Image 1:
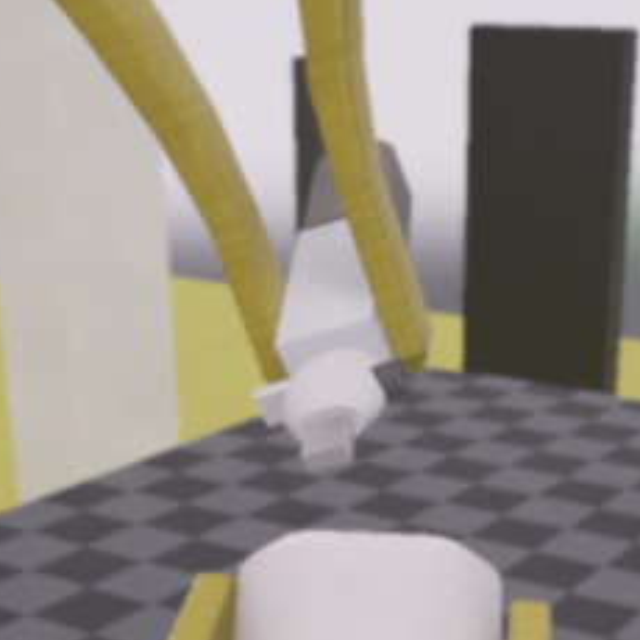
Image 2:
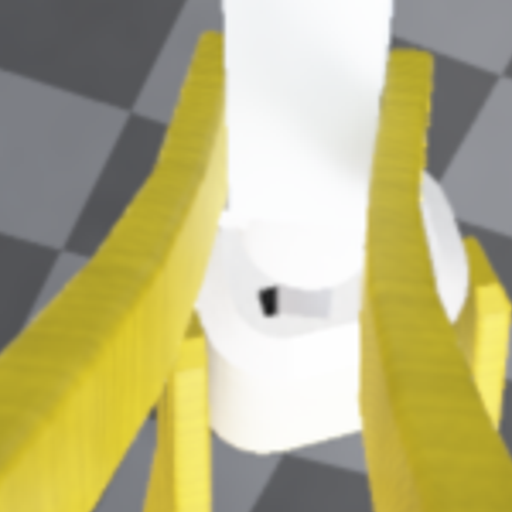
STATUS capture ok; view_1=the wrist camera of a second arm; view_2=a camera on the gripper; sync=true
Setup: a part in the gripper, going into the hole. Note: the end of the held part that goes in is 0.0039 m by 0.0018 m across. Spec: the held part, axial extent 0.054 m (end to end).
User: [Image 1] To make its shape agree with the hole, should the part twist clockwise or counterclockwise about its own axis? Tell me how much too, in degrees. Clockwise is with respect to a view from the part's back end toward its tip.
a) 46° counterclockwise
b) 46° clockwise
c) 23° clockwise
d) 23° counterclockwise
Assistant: d
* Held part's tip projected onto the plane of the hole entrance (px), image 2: (299, 333)
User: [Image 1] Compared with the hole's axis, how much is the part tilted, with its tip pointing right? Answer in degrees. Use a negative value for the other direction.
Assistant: -3
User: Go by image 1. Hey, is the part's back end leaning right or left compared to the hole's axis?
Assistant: Right
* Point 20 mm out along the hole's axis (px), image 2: (305, 213)
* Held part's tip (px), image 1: (326, 459)
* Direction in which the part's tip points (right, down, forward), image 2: [-0.04, 0.71, 0.71]
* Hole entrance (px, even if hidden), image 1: (320, 552)
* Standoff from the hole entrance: 7 mm
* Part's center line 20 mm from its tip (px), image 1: (343, 338)
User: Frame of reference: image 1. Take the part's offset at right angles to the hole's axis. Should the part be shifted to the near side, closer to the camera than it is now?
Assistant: No
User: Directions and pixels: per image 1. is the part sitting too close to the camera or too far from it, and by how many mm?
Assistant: too close to the camera, 3 mm
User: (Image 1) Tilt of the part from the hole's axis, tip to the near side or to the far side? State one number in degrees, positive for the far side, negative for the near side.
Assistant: -20
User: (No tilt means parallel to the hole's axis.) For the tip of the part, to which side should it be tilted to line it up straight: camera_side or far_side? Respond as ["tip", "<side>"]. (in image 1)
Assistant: ["tip", "far_side"]
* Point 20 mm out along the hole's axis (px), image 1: (330, 362)
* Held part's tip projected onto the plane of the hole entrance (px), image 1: (322, 533)
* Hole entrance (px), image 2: (287, 297)
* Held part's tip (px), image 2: (305, 307)
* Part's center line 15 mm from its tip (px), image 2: (308, 173)
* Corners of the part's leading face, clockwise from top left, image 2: (280, 294), (333, 300), (331, 319), (277, 314)
